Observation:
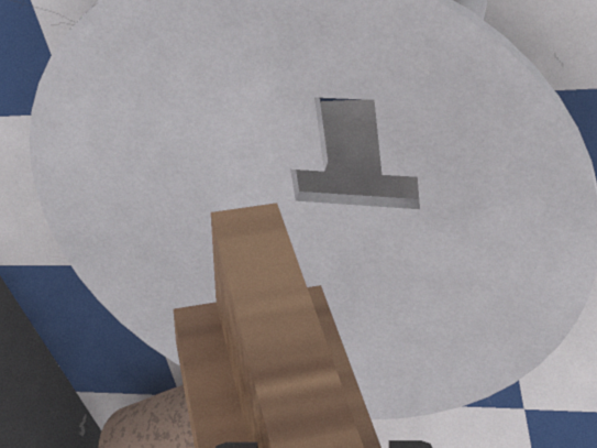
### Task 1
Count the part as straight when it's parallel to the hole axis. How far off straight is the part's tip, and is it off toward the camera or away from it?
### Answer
14°, away from the camera
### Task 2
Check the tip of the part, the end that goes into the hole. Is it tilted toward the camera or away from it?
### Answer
Away from it
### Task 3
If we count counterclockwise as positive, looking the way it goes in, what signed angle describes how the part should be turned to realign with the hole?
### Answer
6°
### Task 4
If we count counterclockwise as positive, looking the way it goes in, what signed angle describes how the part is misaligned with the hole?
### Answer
-6°
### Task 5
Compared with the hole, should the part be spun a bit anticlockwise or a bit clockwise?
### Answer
anticlockwise
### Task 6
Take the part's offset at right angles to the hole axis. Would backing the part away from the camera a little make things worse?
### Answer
No
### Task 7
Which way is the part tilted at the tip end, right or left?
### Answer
Left
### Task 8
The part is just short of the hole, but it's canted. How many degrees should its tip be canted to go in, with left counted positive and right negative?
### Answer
-24°
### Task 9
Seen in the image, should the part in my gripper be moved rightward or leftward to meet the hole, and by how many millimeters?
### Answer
Rightward, 7.4 mm
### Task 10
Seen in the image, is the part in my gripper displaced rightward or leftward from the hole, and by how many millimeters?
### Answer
Leftward, 7.4 mm
